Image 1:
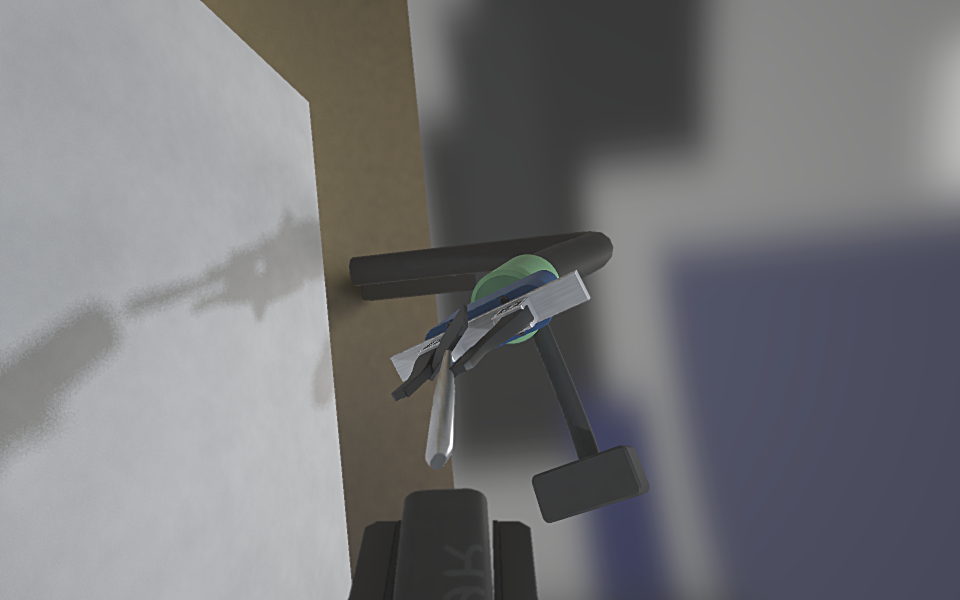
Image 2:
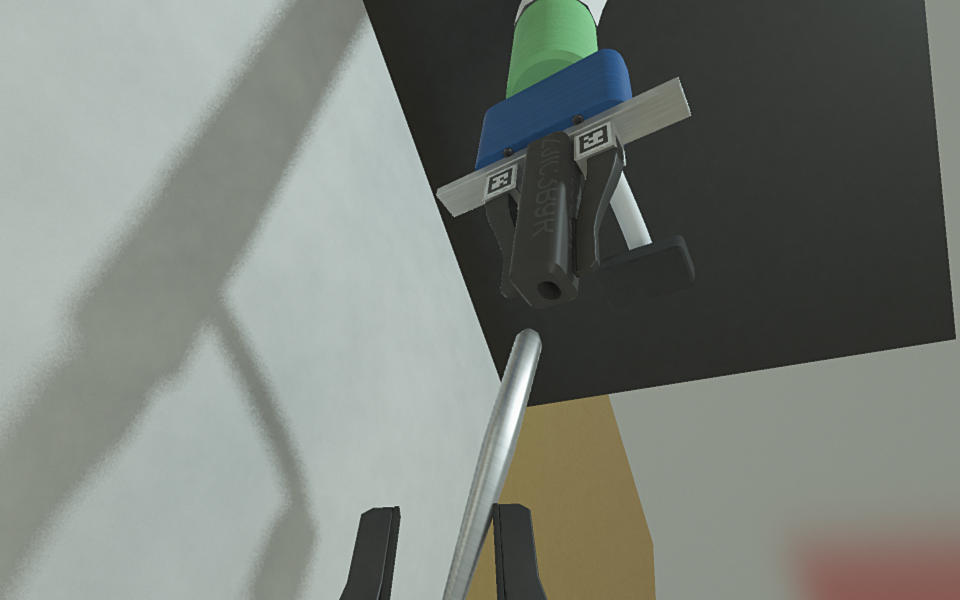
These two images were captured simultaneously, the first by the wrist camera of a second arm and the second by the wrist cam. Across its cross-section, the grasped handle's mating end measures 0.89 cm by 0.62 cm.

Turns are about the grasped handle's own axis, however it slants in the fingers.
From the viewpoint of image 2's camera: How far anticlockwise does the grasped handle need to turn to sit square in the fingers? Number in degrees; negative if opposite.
28
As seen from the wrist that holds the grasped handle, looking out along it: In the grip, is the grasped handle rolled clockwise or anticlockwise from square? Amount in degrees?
Clockwise, 28 deg
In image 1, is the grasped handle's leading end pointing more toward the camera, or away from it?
Toward
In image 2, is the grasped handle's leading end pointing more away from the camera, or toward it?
Away
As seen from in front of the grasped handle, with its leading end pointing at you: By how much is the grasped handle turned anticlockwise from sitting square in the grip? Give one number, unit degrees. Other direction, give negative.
28
